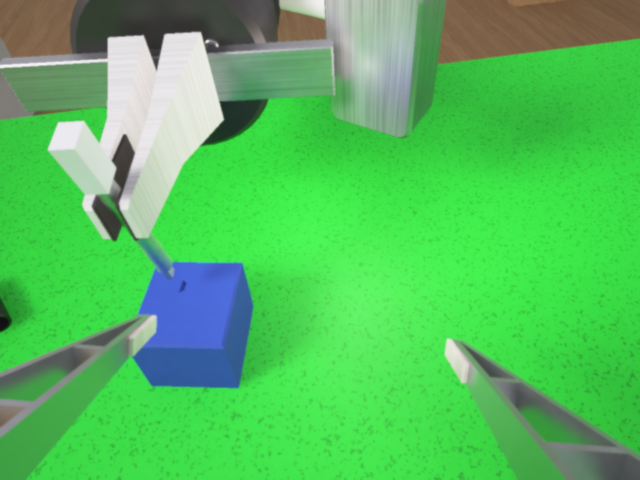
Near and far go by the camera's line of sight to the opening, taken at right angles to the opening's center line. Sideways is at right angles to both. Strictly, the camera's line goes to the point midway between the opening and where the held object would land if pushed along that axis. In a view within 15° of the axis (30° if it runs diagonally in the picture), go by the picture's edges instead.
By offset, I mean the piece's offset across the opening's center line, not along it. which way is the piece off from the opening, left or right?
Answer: left
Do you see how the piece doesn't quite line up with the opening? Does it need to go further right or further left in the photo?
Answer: It needs to go further right.
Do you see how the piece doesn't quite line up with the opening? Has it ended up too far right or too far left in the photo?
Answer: It's ended up too far left.
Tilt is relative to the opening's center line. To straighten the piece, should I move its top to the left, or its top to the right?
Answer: Top to the right
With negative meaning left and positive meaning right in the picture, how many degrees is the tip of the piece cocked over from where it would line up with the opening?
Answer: 7°
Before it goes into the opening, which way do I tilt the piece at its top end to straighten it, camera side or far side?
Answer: Far side
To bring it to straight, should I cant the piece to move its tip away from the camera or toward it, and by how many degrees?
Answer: Tip toward the camera, 10°
